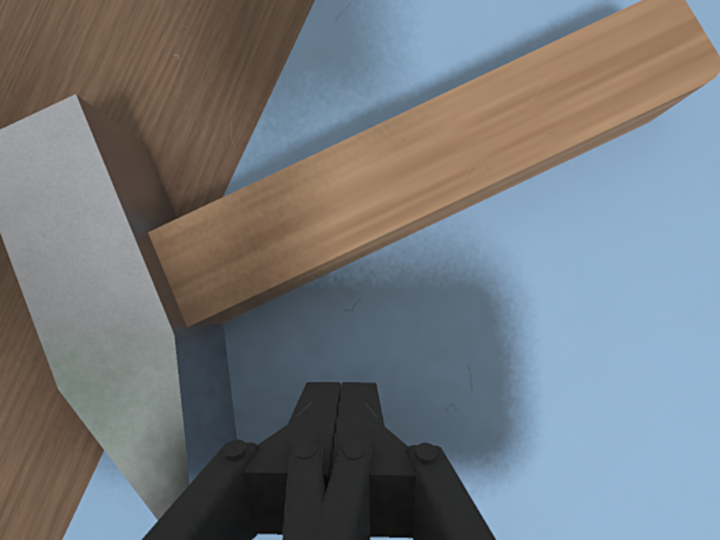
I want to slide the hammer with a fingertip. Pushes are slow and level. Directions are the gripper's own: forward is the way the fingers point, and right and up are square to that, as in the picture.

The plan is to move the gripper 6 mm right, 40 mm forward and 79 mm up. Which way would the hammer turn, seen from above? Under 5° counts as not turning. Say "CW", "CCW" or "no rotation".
CCW

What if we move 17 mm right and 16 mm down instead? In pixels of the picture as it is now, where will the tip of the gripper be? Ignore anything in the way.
(402, 452)

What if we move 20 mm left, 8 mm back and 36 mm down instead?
(278, 524)

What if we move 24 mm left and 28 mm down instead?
(268, 479)
